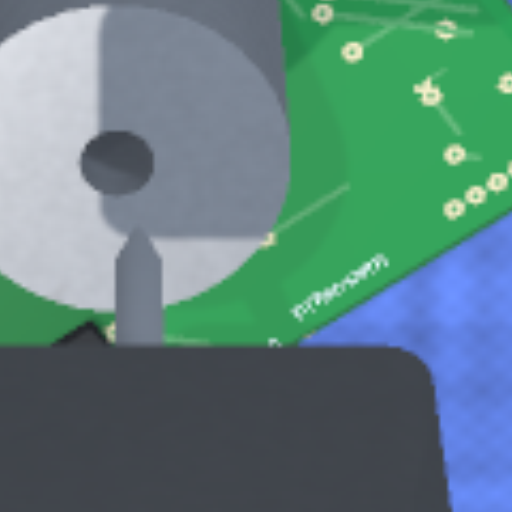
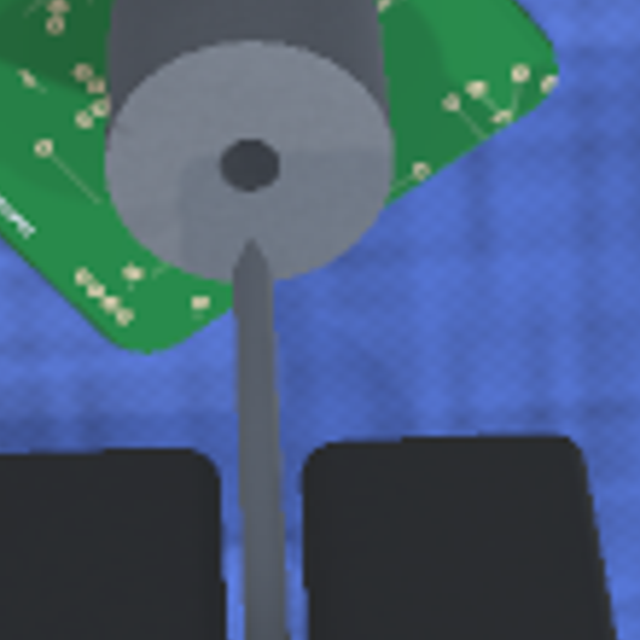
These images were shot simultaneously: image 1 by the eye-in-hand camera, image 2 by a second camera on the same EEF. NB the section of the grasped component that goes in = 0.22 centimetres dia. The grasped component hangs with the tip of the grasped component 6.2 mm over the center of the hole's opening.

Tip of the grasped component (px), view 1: (138, 228)
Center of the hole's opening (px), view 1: (117, 163)
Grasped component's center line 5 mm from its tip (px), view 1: (138, 283)
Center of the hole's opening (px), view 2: (249, 165)
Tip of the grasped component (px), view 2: (251, 239)
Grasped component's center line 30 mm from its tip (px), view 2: (264, 588)
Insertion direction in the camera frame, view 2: [-0.02, -0.55, 0.84]
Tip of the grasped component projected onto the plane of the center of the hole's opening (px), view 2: (248, 179)
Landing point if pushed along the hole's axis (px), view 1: (137, 164)

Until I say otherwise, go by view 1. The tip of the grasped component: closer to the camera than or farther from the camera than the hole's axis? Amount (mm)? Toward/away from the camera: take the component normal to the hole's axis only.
Farther, 0.1 mm
